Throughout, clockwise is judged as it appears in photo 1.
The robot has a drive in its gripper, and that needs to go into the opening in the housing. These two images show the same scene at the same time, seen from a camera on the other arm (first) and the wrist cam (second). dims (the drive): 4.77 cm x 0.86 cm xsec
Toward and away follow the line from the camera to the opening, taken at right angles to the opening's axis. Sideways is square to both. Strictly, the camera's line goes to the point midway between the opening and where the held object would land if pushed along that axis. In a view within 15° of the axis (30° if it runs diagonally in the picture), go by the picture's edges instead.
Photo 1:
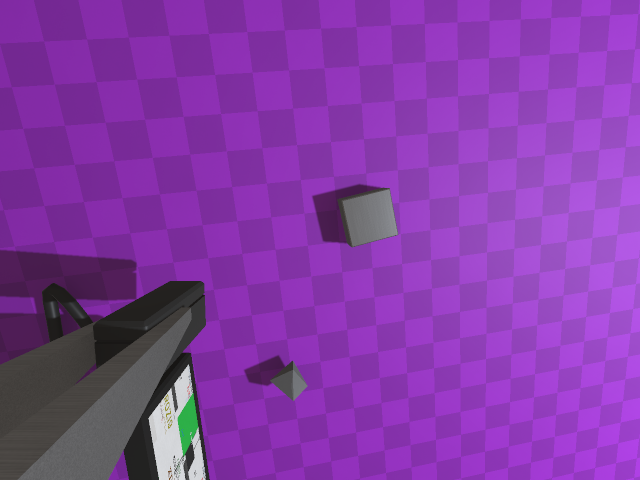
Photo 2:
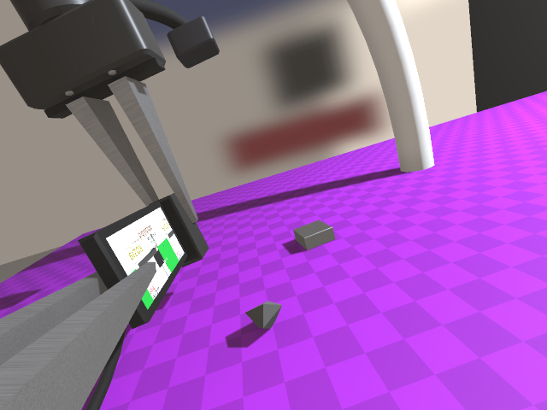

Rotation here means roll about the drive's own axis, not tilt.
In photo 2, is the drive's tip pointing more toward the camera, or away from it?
away
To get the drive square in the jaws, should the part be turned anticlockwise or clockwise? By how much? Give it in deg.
anticlockwise, 23°
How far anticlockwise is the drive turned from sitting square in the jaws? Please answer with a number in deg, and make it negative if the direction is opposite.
-23
